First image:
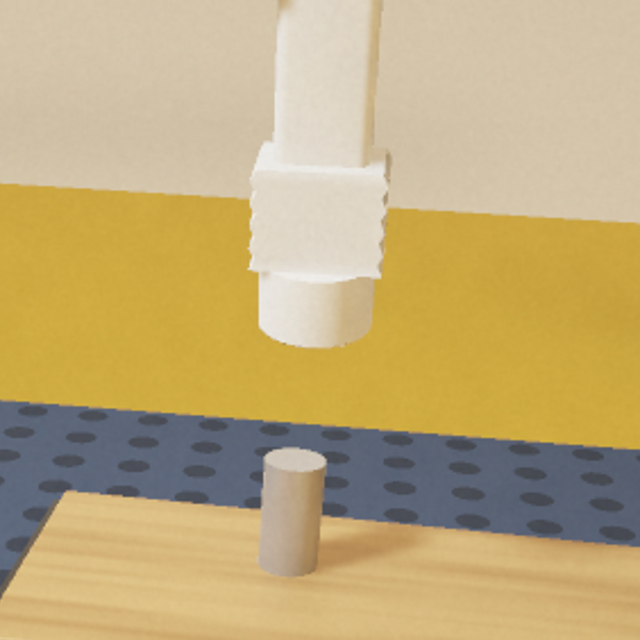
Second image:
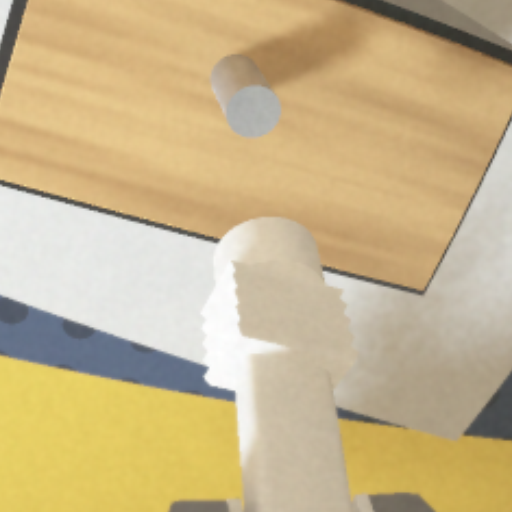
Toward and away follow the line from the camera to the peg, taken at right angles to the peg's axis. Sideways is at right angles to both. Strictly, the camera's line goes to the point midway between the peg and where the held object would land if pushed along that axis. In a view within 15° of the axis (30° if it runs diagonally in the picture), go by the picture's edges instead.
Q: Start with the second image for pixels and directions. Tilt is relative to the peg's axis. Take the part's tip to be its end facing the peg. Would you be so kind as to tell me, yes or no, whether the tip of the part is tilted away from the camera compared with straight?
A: No

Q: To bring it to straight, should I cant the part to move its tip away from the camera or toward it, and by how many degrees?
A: Tip away from the camera, 7°

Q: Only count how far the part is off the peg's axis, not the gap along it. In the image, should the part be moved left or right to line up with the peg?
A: Right

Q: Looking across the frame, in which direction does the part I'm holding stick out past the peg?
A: To the left.

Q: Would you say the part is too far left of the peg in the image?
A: Yes

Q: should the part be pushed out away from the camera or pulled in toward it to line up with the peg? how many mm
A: pulled in toward the camera, 10.2 mm

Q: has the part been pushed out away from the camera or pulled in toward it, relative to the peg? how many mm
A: pushed out away from the camera, 10.2 mm

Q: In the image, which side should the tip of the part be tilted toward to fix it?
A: Left

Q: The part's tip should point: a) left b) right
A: a
